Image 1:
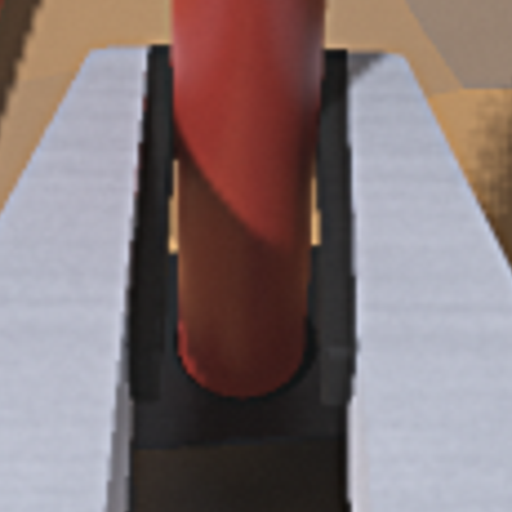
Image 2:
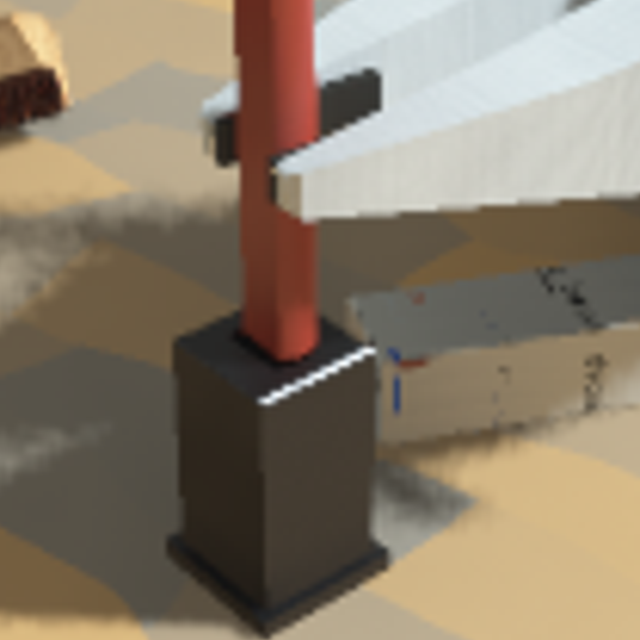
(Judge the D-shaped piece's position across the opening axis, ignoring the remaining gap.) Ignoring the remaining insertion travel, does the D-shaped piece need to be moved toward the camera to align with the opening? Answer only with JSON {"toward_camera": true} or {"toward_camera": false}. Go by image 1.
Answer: {"toward_camera": false}
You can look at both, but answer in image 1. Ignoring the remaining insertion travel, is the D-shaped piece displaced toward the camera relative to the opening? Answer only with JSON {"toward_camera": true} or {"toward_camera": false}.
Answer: {"toward_camera": true}
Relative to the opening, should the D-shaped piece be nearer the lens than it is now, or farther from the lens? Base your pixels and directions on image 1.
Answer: Farther
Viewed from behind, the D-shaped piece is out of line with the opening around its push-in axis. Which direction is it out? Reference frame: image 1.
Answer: Clockwise
